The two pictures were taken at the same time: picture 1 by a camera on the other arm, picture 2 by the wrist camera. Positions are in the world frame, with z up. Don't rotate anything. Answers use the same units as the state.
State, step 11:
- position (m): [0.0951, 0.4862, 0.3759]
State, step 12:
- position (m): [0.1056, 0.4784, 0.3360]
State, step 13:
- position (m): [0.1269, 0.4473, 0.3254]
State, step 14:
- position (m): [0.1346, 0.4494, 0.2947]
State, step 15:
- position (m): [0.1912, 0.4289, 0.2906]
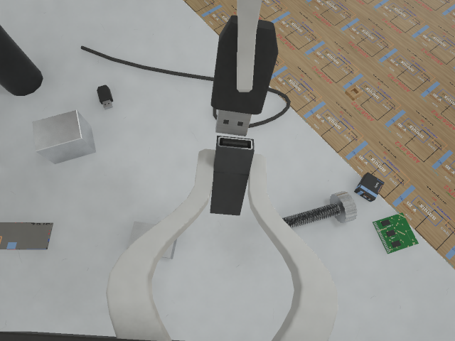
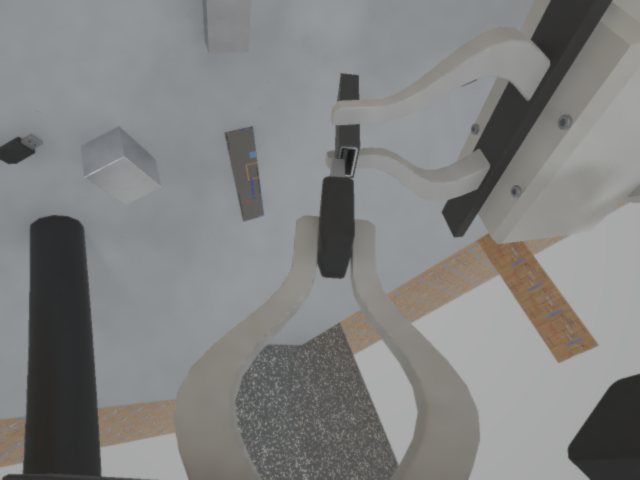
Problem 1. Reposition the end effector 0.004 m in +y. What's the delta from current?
[0.0000, 0.0040, 0.0000]
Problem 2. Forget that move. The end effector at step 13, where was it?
[0.1269, 0.4473, 0.3254]
